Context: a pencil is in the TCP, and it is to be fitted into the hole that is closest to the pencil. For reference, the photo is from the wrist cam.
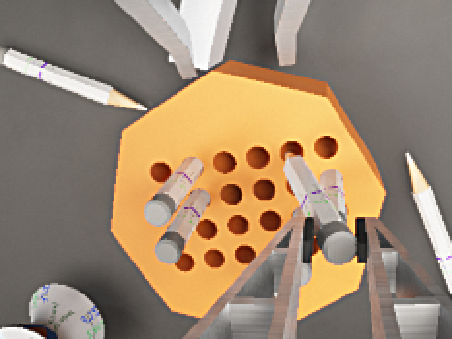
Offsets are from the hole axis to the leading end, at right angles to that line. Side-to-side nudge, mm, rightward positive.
2 mm
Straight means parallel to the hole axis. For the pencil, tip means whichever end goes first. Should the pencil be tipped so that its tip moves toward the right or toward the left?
Its tip should move toward the right.
